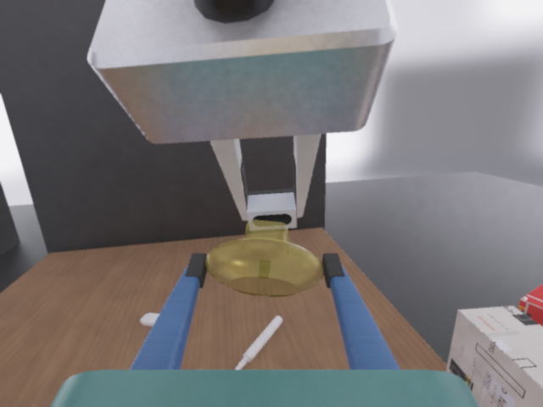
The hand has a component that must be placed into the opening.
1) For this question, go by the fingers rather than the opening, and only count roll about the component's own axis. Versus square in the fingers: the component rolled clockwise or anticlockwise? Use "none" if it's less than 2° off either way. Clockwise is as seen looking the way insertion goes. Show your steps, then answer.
Across its leading end, its midline runs from [248, 224] to [286, 228]
Square in the fingers, that would run from [248, 225] to [286, 226]
So it's rolled about 5° clockwise
Answer: clockwise

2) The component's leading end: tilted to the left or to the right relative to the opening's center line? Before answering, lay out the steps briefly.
Leading end at [267, 226]
30 mm back along its center line: [264, 266]
If it were straight, that would be at [267, 267]
The difference has a component of 2.5 px to the left
At about 2.21 px/mm, that's 2.5 / 2.21 = 1.1 mm
Its tail end leans asin(1.1 / 30) = 2° that way, so its leading end points to the right
Answer: right

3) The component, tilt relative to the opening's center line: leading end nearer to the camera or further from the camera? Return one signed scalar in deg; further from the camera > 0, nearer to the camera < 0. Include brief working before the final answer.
If it were straight, the component would be seen about 38° from end-on
It's seen about 38° from end-on
Its tail end leans 38 - 38 = 0°
Answer: 0

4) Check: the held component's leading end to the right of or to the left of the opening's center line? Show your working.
Leading end at [267, 226], opening at [272, 220]
Gap along the axis ≈ 8.7 mm
Pushed straight in, it lands at [267, 216]
Its miss has a component of 5.0 px to the left
Scale that way ≈ 1.77 px/mm
Offset = 5.0 / 1.77 = 2.8 mm
Answer: left

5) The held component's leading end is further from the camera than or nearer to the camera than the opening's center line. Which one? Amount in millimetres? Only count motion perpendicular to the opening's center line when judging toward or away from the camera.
nearer, 2.5 mm

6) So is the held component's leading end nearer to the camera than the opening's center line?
yes

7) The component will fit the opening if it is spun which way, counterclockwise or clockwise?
counterclockwise

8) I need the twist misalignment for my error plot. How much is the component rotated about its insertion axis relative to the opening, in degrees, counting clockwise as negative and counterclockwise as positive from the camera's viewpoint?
-10°

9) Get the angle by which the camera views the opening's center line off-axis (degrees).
37°

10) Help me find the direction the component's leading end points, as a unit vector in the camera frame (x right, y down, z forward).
[0.04, -0.56, 0.83]

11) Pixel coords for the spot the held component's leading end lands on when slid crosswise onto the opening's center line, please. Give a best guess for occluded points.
[272, 229]
